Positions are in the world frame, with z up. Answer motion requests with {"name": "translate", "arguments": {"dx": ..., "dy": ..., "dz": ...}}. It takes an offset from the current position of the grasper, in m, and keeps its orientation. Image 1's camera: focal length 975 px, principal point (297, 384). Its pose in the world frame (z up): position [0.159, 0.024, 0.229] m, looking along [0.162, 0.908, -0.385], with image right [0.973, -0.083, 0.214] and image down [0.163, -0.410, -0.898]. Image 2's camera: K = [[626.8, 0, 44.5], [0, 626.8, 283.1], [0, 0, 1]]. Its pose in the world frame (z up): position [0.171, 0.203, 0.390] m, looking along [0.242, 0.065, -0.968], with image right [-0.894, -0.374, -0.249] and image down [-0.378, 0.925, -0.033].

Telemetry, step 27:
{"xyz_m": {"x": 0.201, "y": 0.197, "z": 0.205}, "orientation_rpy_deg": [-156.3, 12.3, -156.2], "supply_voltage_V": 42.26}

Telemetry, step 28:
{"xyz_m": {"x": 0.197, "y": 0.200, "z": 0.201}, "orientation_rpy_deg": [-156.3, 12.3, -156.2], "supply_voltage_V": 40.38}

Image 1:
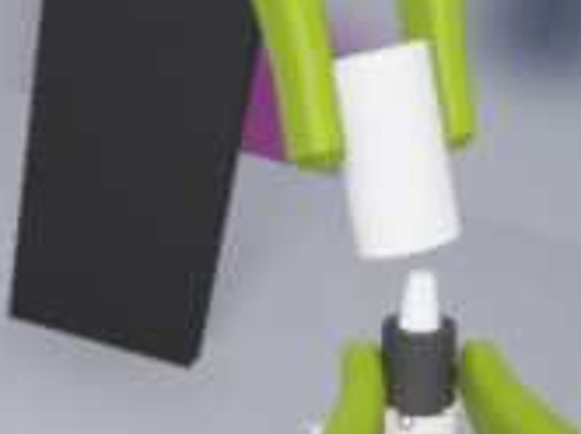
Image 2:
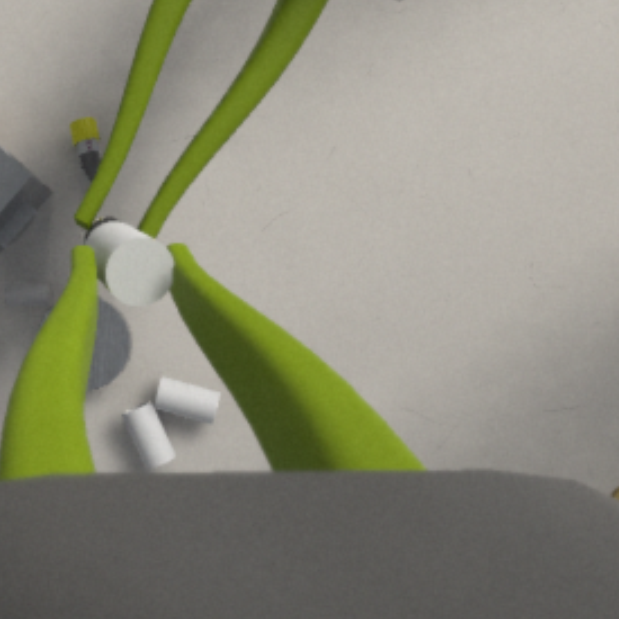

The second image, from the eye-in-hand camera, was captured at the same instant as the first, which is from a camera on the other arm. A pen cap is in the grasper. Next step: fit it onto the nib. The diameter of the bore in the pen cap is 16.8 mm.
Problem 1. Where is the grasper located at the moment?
{"x": 0.197, "y": 0.200, "z": 0.201}

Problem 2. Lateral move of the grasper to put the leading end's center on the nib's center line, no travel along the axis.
{"name": "translate", "arguments": {"dx": 0.002, "dy": -0.004, "dz": 0.000}}

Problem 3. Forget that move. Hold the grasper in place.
{"name": "translate", "arguments": {"dx": 0.000, "dy": 0.000, "dz": 0.000}}

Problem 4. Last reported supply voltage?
40.38 V
